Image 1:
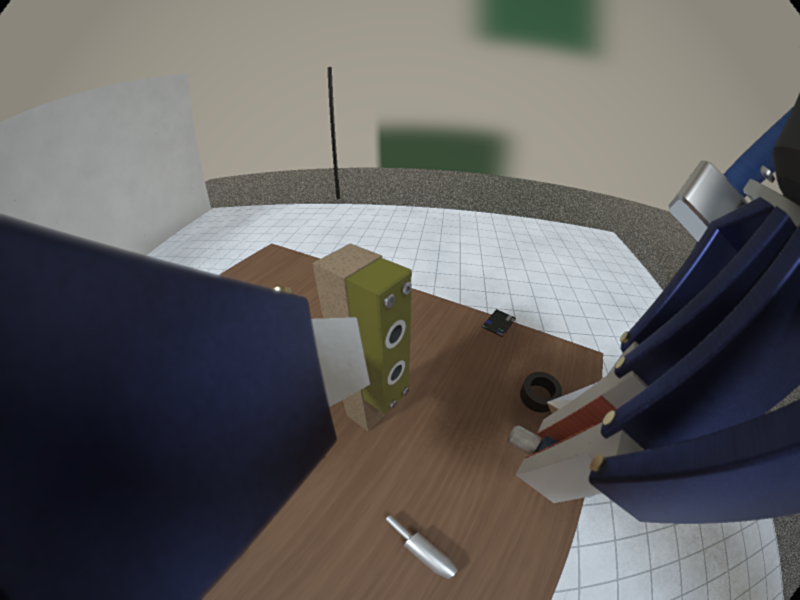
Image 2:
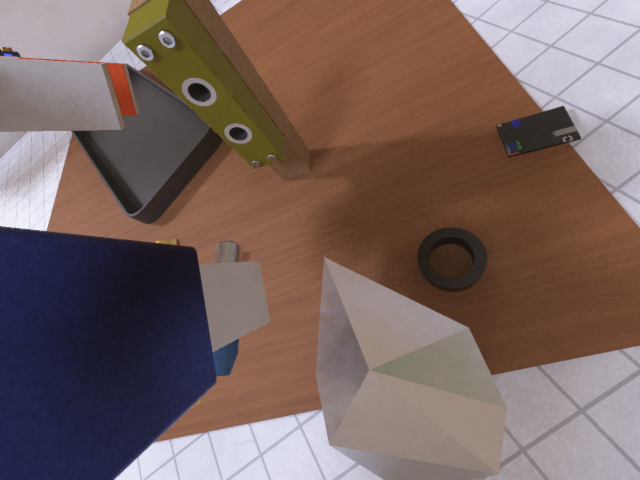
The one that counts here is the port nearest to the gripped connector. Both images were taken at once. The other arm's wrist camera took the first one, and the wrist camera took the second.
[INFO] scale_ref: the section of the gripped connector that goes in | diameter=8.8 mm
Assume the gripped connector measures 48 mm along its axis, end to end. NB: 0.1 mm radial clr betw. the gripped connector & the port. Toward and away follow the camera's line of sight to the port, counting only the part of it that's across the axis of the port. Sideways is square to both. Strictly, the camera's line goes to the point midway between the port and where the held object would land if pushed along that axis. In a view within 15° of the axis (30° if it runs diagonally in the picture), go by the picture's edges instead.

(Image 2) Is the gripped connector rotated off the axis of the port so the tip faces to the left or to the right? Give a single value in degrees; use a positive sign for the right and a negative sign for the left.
1.4
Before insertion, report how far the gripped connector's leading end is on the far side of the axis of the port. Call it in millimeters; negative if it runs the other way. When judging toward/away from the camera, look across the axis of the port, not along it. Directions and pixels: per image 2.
-2.3
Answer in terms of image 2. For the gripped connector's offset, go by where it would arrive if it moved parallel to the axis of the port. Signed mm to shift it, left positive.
-1.7 mm
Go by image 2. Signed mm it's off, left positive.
1.7 mm
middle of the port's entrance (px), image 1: (396,372)
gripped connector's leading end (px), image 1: (510,433)
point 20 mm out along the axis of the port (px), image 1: (430,393)
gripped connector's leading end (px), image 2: (228,243)
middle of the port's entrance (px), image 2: (238,134)
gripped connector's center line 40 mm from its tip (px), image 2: (219,349)
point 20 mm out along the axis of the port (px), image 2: (236,166)
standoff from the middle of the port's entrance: 60.8 mm
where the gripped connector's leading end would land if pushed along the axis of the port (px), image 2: (235,130)
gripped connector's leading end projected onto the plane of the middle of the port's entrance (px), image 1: (396,368)
